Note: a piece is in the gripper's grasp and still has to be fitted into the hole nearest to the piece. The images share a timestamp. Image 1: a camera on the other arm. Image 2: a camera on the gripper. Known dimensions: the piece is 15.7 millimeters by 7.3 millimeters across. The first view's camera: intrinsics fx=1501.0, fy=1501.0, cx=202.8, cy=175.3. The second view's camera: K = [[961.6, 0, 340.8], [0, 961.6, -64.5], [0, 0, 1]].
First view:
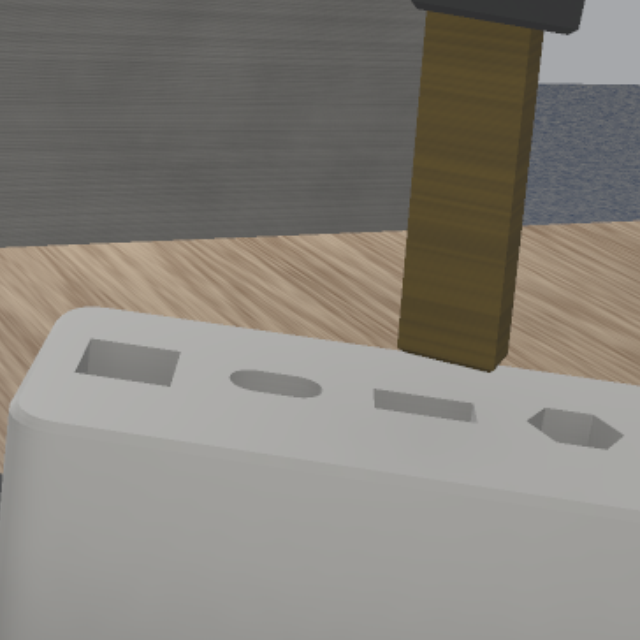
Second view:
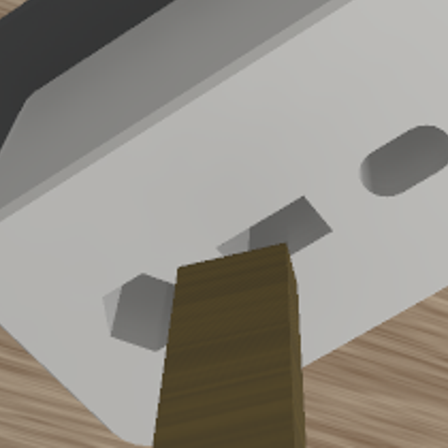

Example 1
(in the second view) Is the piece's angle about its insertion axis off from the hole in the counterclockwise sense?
No.
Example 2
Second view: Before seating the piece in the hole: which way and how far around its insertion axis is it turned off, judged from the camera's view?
clockwise 22°
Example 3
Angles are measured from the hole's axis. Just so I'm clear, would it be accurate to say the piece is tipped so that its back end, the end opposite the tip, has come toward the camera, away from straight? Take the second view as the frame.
Yes
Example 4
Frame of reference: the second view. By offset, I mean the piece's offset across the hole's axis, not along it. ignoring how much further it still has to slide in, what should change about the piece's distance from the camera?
make it farther
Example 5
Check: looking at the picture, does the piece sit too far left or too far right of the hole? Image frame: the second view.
Too far left
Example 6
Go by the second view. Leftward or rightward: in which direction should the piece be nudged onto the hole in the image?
Rightward
